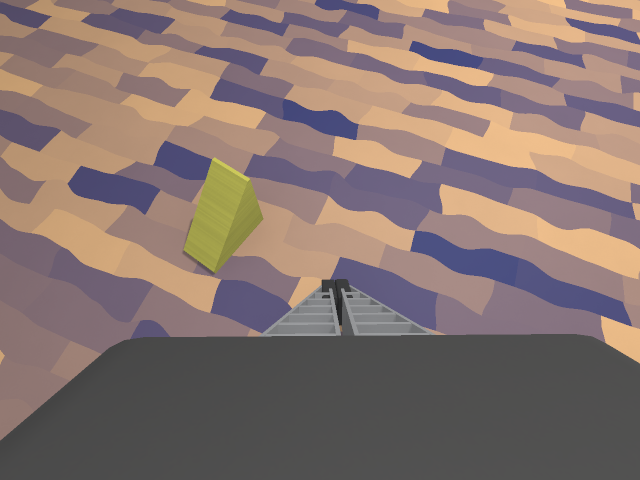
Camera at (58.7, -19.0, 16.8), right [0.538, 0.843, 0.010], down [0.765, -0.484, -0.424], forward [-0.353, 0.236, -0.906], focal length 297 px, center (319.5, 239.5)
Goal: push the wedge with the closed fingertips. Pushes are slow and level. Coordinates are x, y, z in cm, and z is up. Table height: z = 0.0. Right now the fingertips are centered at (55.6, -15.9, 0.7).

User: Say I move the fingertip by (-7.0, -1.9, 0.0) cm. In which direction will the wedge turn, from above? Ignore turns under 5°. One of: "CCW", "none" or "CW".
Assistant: CCW

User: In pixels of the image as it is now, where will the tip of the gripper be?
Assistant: (246, 214)
